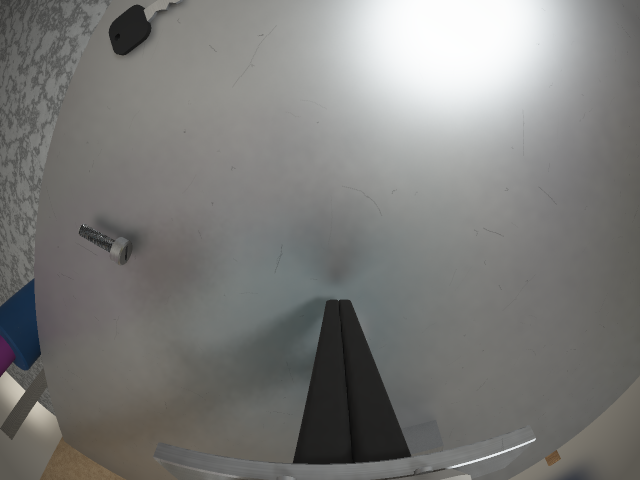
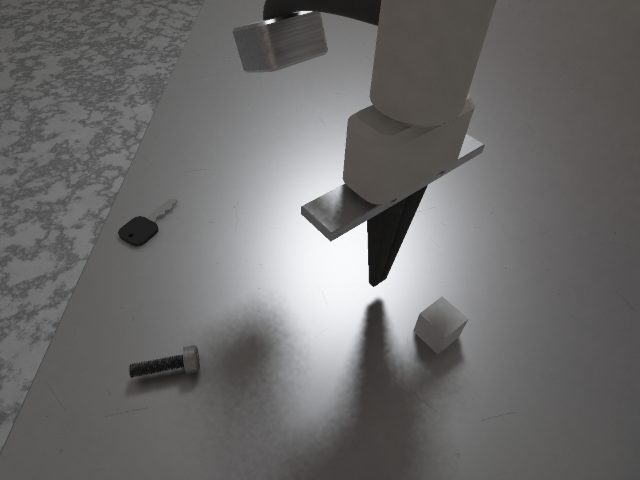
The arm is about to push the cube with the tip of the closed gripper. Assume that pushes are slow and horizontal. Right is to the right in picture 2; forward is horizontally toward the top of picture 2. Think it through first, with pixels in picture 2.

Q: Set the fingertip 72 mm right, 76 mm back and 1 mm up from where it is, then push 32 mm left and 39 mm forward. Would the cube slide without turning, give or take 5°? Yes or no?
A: Center of mass: [440, 325]
Path: [522, 396] to [449, 331]
The line of the push goes through the center of mass.
That leaves almost no lever to turn it.
Answer: Yes
